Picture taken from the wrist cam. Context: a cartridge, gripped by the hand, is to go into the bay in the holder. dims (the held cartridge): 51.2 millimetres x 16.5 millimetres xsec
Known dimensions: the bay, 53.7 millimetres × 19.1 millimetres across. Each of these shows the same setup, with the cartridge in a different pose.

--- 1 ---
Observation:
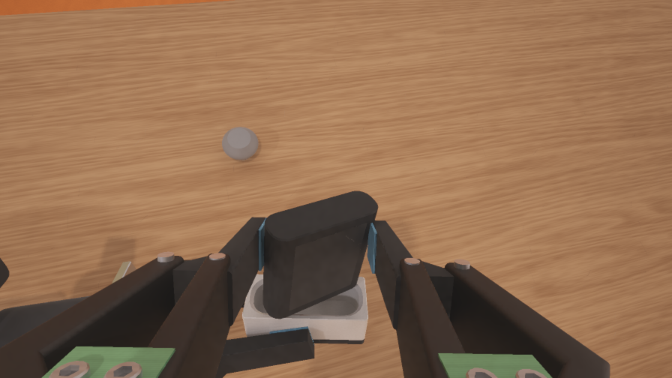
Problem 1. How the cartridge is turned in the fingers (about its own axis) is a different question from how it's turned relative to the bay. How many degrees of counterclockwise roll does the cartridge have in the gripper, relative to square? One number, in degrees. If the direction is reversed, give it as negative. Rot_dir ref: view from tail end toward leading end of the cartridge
31
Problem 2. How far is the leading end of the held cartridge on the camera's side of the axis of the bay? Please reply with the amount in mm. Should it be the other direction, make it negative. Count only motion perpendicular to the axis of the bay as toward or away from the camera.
-1
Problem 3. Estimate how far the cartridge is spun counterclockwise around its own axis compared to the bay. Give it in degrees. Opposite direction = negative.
31
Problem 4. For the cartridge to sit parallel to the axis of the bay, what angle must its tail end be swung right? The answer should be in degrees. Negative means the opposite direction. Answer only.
-6
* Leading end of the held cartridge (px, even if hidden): (312, 290)
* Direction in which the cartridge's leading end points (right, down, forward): [-0.13, 0.77, 0.62]

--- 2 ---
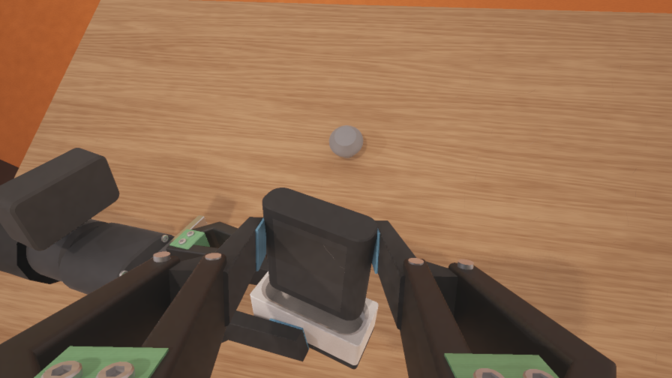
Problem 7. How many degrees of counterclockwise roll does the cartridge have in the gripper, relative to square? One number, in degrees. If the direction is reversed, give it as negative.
-26
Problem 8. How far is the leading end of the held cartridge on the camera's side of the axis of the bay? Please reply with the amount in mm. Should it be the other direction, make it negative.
-2
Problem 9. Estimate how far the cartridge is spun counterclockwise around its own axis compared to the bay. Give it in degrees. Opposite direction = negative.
0
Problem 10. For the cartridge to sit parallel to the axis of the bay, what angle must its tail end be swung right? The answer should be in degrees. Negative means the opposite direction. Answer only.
-1
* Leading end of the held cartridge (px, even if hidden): (315, 291)
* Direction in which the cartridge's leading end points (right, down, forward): [-0.05, 0.79, 0.61]

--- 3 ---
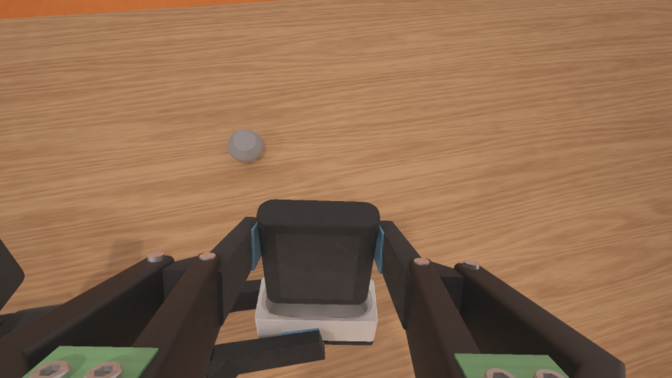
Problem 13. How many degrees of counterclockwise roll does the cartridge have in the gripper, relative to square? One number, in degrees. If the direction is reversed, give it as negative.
0
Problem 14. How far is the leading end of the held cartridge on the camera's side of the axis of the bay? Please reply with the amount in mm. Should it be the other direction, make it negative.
0
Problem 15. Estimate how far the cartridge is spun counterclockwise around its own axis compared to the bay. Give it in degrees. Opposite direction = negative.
0
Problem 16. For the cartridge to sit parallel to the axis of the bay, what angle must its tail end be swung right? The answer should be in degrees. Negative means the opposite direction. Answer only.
0
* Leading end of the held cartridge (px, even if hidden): (317, 290)
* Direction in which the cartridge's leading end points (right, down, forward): [-0.04, 0.78, 0.63]

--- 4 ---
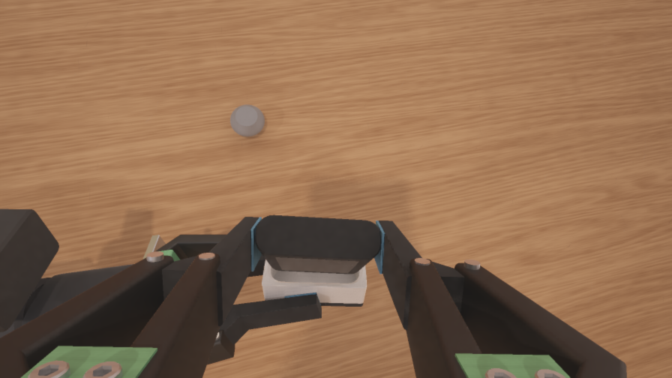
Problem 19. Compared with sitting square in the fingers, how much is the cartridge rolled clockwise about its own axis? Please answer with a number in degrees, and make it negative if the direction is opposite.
1
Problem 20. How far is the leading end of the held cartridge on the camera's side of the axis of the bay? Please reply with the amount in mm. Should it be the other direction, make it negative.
8
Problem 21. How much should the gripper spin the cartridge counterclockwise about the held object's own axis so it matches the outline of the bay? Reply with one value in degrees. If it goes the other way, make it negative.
0
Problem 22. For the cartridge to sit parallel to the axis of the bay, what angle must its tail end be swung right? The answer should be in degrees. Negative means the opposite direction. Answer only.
-1
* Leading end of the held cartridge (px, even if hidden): (315, 257)
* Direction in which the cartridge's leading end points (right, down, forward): [-0.07, 0.32, 0.95]

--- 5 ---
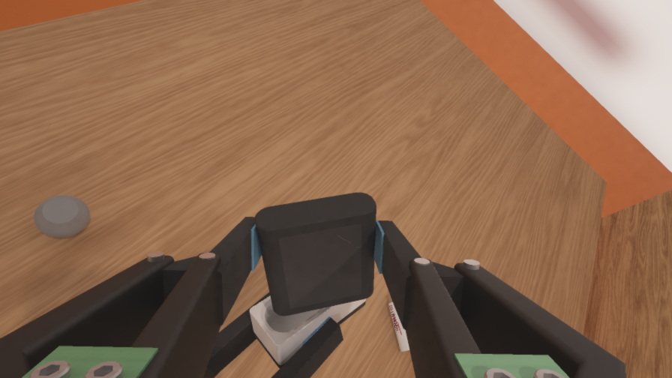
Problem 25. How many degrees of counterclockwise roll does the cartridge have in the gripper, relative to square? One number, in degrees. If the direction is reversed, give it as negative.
13
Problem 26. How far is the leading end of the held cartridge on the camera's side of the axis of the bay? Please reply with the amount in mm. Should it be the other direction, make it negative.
7
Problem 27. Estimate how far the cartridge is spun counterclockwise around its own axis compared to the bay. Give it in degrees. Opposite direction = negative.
-28
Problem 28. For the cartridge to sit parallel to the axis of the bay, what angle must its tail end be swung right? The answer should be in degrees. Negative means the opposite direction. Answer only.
3
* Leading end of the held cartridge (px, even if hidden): (323, 295)
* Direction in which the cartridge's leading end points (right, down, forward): [0.04, 0.83, 0.56]

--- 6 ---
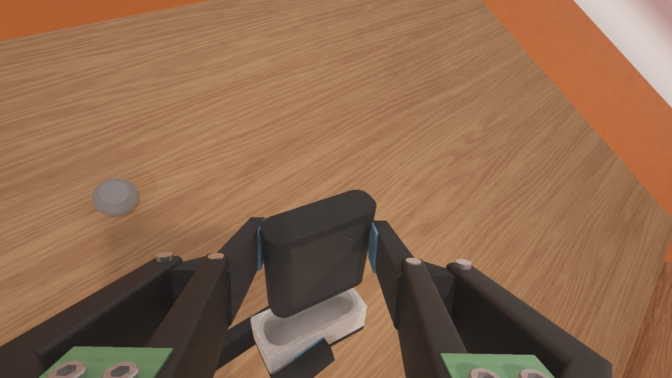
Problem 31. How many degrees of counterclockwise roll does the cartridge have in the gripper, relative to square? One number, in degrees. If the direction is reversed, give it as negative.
29
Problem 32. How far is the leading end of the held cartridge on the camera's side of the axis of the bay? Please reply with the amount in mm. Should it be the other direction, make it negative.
2
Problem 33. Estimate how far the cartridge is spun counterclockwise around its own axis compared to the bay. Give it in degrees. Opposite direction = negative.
-1
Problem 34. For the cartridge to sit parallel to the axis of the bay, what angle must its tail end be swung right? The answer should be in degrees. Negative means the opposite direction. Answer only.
-1
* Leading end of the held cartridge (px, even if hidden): (317, 288)
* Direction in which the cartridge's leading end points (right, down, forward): [-0.06, 0.75, 0.66]

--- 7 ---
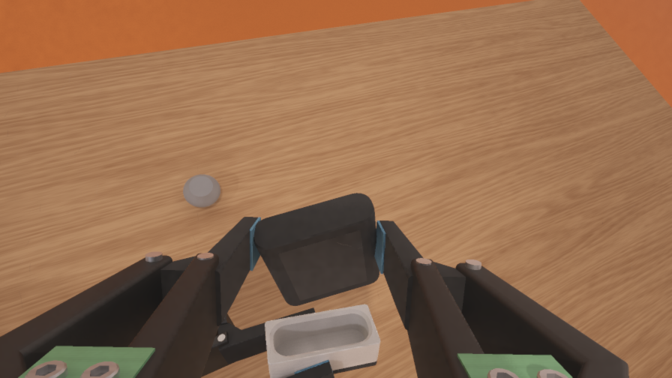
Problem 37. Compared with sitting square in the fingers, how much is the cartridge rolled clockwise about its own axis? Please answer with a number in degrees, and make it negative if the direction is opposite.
-14
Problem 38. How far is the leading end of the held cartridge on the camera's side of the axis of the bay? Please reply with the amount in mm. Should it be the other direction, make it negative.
-8
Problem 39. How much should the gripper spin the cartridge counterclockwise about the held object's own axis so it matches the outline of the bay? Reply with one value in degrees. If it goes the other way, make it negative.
-1
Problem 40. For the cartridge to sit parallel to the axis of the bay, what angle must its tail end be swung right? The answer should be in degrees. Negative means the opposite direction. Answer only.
9
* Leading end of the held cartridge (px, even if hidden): (331, 281)
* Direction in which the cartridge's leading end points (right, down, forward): [0.14, 0.65, 0.74]

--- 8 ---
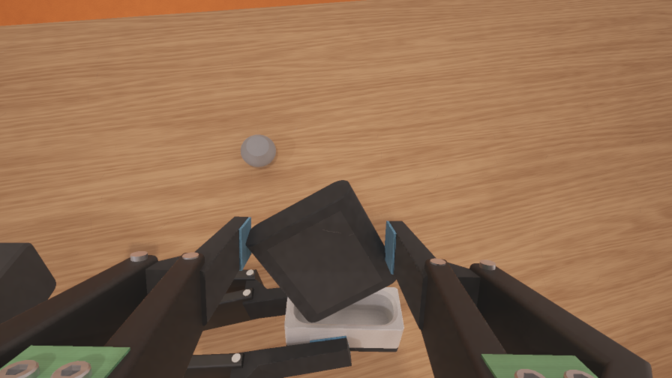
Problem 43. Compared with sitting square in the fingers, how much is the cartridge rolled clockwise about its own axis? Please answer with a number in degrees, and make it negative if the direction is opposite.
-9
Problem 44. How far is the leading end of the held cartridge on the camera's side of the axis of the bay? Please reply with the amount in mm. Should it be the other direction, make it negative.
4
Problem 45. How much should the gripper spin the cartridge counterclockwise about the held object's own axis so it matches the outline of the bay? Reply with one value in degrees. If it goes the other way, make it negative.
-11
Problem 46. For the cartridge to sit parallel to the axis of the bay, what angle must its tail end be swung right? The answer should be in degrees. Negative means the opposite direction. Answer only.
30
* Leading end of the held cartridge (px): (350, 292)
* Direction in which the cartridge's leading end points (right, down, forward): [0.46, 0.76, 0.46]
